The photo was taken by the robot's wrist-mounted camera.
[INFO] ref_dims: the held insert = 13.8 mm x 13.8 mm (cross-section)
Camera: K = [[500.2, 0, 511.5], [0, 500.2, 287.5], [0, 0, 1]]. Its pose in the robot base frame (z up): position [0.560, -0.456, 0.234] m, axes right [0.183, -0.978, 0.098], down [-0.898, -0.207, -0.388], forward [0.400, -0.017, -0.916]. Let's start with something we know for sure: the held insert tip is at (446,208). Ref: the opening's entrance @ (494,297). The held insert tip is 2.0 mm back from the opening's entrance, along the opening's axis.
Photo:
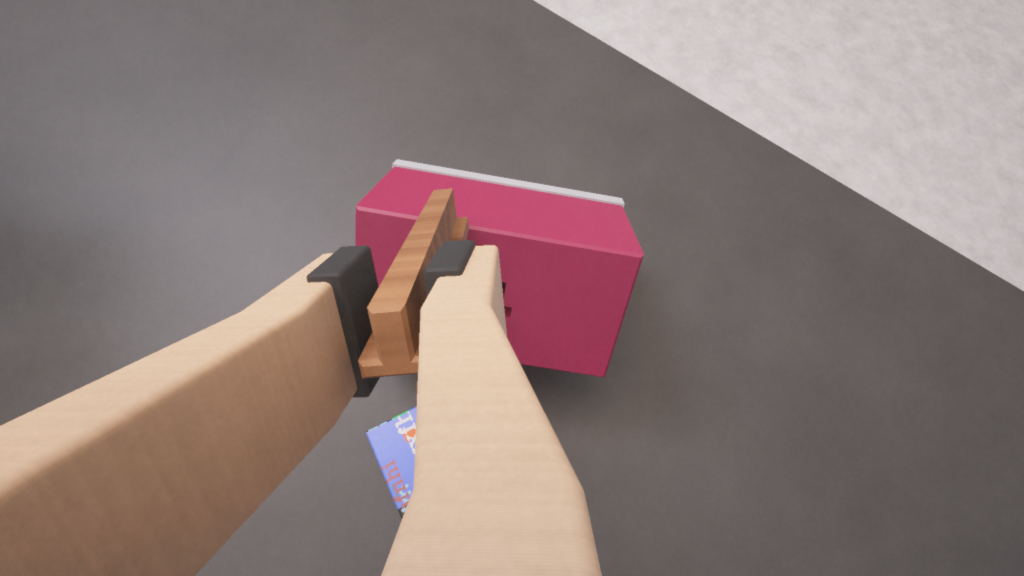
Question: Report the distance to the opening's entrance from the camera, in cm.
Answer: 18.8 cm
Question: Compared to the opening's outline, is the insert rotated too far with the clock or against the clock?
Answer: against
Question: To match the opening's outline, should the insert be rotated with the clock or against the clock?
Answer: with
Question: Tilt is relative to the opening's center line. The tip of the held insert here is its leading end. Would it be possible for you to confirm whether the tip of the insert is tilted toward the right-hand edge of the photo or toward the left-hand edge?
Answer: It is tilted toward the left-hand edge.
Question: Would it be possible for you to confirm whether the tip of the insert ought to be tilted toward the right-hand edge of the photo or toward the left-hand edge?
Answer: It ought to be tilted toward the right-hand edge.
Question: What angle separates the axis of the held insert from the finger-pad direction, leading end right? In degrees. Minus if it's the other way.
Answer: -6
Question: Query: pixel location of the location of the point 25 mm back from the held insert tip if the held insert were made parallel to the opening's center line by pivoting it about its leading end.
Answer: (432,237)
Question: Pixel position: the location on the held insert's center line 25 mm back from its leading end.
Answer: (437,230)
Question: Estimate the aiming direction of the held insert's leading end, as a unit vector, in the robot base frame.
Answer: [0.72, 0.09, -0.69]
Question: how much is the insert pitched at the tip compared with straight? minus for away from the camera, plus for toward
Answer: -6°
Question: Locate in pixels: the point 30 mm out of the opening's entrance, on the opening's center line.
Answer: (486,343)
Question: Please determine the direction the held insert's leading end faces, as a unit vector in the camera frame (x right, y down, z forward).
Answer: [-0.02, -0.40, 0.92]
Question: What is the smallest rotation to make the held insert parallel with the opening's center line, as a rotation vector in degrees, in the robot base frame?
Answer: [-2, -5, -2]
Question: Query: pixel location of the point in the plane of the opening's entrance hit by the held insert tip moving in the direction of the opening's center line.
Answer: (447,206)
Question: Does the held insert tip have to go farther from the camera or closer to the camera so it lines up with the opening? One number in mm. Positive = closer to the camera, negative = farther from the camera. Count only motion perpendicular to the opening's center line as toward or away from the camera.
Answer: -30
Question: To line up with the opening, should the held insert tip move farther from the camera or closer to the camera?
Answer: farther
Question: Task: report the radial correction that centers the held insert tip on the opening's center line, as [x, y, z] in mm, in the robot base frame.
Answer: [-19.0, -21.9, -25.6]
